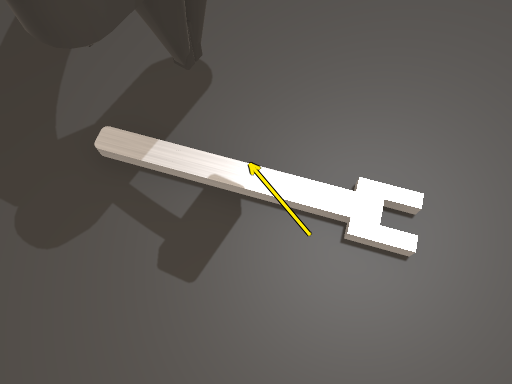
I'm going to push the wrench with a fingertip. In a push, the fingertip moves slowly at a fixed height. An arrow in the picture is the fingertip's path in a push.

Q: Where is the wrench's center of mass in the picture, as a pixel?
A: [266, 184]
